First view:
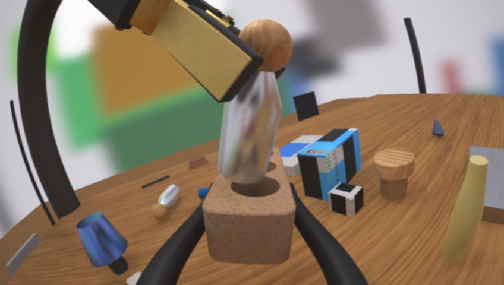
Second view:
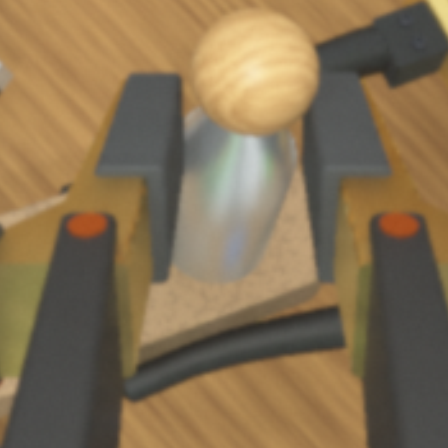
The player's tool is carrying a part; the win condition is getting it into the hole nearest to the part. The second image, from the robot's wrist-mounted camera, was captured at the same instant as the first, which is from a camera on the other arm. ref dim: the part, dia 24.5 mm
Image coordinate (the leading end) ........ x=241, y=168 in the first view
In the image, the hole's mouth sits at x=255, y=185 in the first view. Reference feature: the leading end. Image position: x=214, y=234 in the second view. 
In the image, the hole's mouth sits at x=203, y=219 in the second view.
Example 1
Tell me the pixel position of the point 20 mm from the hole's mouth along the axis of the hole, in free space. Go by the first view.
x=255, y=147
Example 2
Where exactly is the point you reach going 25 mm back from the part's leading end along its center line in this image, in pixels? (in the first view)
x=250, y=122
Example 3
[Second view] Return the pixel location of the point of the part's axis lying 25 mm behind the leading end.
x=229, y=176
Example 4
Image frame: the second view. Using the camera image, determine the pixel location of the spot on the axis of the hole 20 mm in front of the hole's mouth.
x=197, y=196
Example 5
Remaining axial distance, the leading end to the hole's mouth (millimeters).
9 mm
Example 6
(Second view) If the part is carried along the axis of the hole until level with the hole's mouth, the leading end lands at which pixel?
x=216, y=243
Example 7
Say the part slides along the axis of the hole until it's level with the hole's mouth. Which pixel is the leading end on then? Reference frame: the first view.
x=242, y=185
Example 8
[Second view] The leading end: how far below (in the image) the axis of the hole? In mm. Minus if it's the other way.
6
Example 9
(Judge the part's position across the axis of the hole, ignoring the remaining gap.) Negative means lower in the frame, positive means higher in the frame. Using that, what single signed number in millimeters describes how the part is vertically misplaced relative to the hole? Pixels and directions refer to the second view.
-6 mm
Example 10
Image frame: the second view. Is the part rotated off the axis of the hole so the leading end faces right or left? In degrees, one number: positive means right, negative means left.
-9
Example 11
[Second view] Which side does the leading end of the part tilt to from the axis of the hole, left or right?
left
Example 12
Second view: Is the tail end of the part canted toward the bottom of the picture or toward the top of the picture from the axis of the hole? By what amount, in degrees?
up, 15°
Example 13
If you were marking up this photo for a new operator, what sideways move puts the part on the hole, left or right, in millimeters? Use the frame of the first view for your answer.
Right, 7 mm
